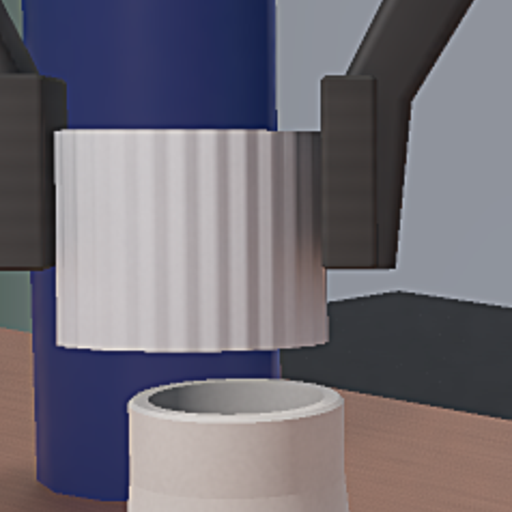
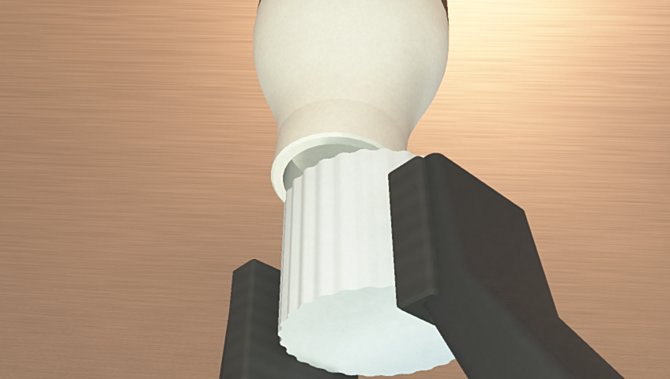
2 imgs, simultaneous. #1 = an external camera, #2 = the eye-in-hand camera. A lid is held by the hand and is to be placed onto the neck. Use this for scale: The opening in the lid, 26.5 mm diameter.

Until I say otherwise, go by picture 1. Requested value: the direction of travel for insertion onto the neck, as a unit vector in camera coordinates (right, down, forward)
[0.00, 0.98, 0.19]
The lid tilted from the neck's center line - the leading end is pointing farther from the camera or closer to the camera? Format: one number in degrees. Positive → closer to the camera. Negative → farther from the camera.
6.1
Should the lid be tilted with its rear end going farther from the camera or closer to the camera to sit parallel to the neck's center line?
Closer
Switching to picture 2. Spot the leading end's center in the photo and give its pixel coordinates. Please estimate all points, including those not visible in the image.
(373, 206)
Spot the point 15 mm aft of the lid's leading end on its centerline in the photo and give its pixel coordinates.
(377, 279)
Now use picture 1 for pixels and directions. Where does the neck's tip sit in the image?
(236, 397)
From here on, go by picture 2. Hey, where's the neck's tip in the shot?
(338, 183)
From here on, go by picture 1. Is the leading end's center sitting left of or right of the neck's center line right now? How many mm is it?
5 mm left
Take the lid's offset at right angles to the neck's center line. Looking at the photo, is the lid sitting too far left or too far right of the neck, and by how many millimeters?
Too far left, 5 mm
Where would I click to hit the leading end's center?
(192, 342)
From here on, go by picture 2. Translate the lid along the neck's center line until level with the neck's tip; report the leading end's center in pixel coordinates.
(374, 182)
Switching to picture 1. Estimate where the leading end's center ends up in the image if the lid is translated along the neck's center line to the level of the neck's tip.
(194, 391)
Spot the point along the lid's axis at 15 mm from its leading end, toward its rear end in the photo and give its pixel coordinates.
(191, 217)
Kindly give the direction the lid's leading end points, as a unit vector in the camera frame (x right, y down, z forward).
[0.00, 1.00, 0.08]
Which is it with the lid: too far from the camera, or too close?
Too far from the camera, 5 mm.
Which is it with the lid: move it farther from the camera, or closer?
Move it closer to the camera, 5 mm.
